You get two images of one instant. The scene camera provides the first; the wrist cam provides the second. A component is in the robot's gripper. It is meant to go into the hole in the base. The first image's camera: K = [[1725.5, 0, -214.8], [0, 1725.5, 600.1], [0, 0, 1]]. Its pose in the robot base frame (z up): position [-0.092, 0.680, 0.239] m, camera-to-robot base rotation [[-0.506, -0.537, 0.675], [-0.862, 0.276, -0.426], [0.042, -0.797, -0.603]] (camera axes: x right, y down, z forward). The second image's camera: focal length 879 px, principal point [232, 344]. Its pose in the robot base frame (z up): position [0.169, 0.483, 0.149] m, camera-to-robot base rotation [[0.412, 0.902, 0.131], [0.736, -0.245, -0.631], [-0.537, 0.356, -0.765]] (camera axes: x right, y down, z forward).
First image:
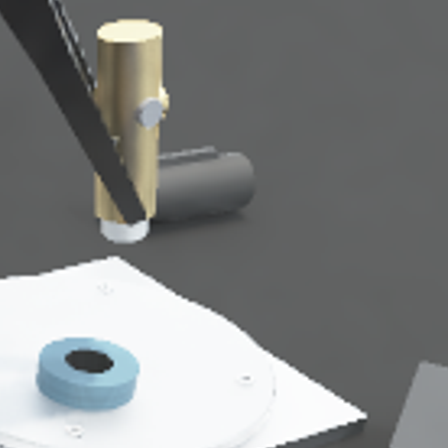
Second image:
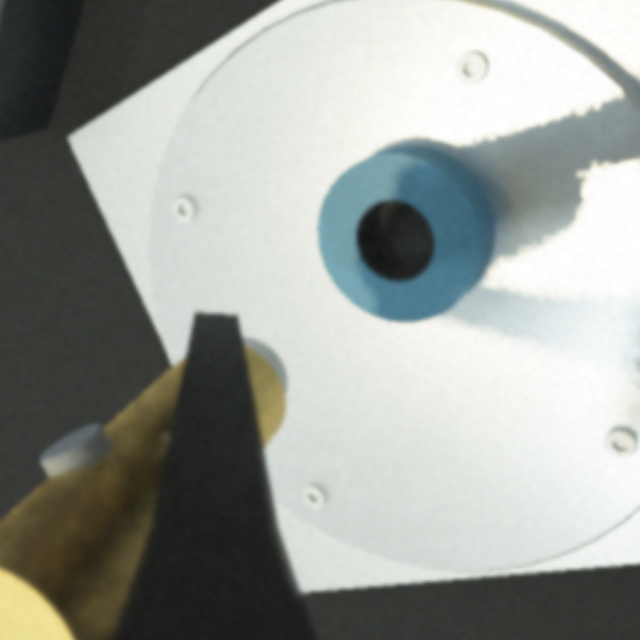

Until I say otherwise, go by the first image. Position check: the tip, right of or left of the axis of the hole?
right

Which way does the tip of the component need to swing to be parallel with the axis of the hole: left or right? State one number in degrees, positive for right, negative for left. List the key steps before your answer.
Tip at [125, 233]
30 mm back along its center line: [127, 108]
If it were straight, that would be at [146, 108]
The difference has a component of 18.8 px left
At about 4.53 px/mm, that's 18.8 / 4.53 = 4.2 mm
Its back end leans asin(4.2 / 30) = 8° that way, so its tip points right
So: -8

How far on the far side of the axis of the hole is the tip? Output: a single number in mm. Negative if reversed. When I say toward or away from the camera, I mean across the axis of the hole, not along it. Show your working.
The first image: tip at [125, 233], hole at [89, 361]
The second image: tip at [250, 373], hole at [394, 241]
Let g be the gap along the axis, d the offset away from the first image's camera, and s the offset to the right in the first image
s ≈ 3.1 mm
In the first image it looks 30.4 mm out along the axis: 0.88 g + 0.47 d = 30.4
In the second image it looks 3.5 mm across the axis (down is positive): 0.57 d - 0.82 s = 3.5
Solving: g = 28.9 mm, d = 10.6 mm
So: 10.6
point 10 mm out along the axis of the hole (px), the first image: [95, 323]
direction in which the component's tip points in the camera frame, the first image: [0.10, 0.80, 0.59]
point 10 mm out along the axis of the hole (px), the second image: [363, 262]
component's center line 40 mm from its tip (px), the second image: [59, 579]
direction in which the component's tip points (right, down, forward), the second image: [0.42, -0.40, 0.82]
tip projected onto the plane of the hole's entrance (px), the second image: [353, 298]
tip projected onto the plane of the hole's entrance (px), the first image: [106, 342]
